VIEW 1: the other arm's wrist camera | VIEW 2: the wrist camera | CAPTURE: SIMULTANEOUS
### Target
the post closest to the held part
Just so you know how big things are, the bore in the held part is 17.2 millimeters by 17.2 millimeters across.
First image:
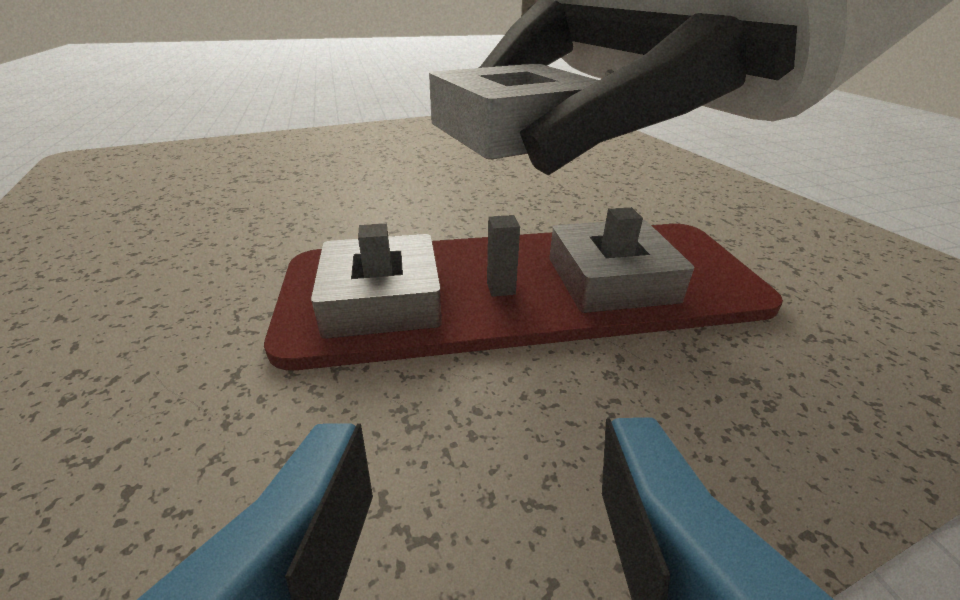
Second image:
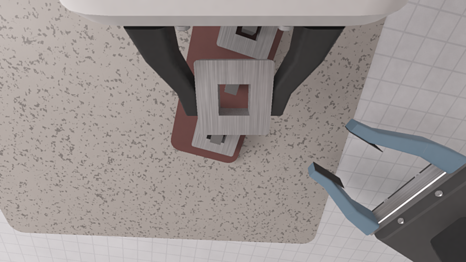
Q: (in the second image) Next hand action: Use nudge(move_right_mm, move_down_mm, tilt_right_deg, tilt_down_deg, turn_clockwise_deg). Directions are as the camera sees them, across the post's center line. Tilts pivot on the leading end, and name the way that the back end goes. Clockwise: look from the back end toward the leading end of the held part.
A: nudge(-1.7, 1.5, 0, 0, 17)
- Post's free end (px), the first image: [504, 221]
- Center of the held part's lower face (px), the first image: [515, 131]
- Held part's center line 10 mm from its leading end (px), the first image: [516, 96]
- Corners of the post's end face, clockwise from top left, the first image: [488, 216], [514, 214], [520, 226], [493, 228]
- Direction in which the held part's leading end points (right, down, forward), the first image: [-0.01, 0.82, 0.58]
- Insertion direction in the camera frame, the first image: [-0.01, 0.82, 0.58]
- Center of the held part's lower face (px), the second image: [234, 94]
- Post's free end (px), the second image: [231, 87]
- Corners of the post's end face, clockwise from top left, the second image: [227, 79], [239, 83], [235, 95], [224, 91]
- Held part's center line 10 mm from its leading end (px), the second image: [234, 98]
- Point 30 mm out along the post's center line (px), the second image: [231, 96]
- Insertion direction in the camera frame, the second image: [0.00, -0.40, 0.92]
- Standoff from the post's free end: 30.6 mm
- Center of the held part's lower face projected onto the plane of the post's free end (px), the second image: [234, 85]
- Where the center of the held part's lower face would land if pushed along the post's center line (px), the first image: [510, 222]

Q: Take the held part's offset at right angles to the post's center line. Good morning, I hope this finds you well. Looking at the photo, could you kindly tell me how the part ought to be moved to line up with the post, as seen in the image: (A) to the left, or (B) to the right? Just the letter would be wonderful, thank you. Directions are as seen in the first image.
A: A

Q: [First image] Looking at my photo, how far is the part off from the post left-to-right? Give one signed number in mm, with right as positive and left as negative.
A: +2.2 mm
